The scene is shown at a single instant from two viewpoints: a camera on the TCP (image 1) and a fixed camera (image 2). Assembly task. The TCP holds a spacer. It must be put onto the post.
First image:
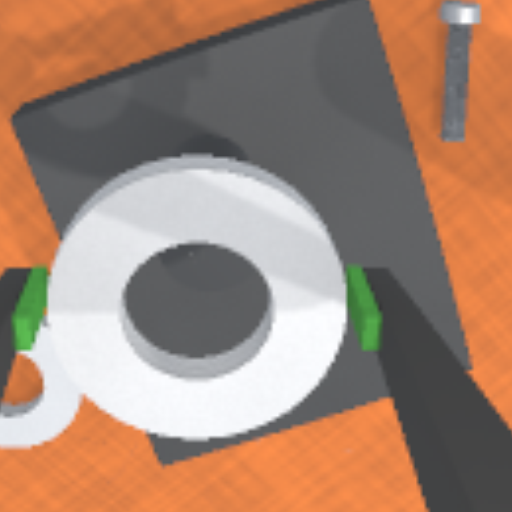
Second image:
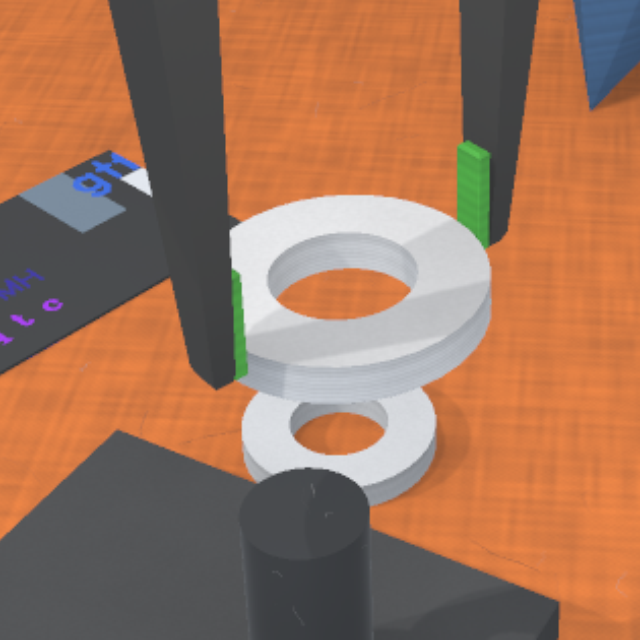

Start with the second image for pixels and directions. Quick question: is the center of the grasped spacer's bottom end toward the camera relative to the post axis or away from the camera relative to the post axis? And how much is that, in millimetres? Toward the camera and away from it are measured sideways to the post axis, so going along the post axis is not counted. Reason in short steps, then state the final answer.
The second image: leading end at [345, 311], post at [304, 512]
The first image: leading end at [196, 293], post at [210, 242]
Let g be the gap along the axis, d the offset away from the second image's camera, and s the offset to the right in the second image
s ≈ 7.0 mm
In the second image it looks 25.8 mm out along the axis: 0.72 g + 0.69 d - 0.01 s = 25.8
In the first image it looks -2.2 mm across the axis (right is positive): -0.63 d - 0.77 s = -2.2
Solving: g = 40.8 mm, d = -5.1 mm
=> 5.1 mm toward
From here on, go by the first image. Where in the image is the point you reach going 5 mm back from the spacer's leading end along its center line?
[197, 310]
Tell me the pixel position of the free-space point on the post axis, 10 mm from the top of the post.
[211, 263]
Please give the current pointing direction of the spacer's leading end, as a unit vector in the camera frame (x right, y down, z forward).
[-0.01, -0.38, 0.93]
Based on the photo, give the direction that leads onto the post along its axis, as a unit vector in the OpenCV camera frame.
[0.00, -0.35, 0.93]
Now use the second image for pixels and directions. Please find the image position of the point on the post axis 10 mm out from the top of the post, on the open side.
[301, 461]
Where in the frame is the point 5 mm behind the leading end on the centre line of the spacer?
[343, 280]
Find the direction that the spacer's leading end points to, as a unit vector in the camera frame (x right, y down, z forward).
[0.01, 0.86, 0.52]
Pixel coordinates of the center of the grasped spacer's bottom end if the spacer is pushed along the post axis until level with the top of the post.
[353, 533]
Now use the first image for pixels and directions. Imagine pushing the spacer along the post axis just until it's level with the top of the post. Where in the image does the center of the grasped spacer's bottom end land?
[196, 198]
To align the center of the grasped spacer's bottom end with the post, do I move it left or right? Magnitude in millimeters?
2.3 mm right
